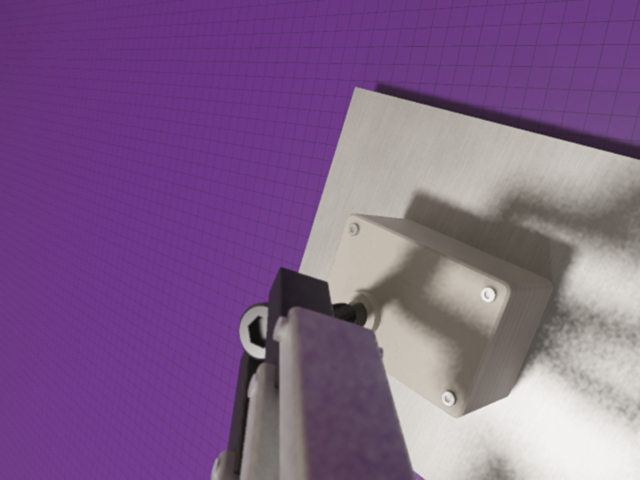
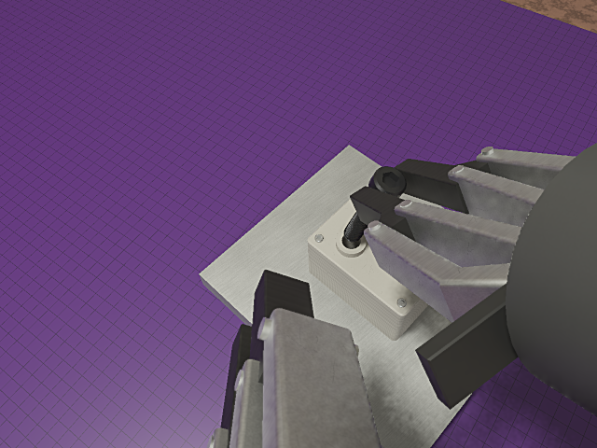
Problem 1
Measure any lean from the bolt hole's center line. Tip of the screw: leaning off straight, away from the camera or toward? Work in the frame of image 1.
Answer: Away
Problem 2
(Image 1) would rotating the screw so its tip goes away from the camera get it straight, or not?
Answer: no
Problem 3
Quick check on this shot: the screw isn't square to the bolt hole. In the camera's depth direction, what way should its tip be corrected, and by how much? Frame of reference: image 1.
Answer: Toward the camera, 16°
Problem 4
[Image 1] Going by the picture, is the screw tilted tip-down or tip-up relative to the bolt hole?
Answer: tip-up
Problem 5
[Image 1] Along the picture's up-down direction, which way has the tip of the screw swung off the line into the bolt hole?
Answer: Upward
